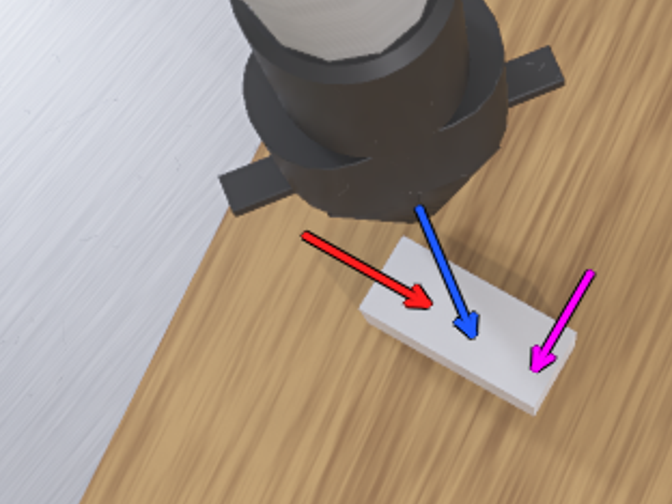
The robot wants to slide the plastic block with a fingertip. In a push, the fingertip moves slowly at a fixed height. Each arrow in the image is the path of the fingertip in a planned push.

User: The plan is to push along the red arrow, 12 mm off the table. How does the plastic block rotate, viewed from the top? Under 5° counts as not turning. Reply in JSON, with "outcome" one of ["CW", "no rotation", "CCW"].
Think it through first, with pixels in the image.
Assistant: The push goes from (305, 235) to (426, 303).
In the image, it goes mostly right.
The center of mass is at (469, 327).
The push's line passes through the center of mass.
Pushing right, through the center of mass, slides it with almost no turn.
Answer: {"outcome": "no rotation"}
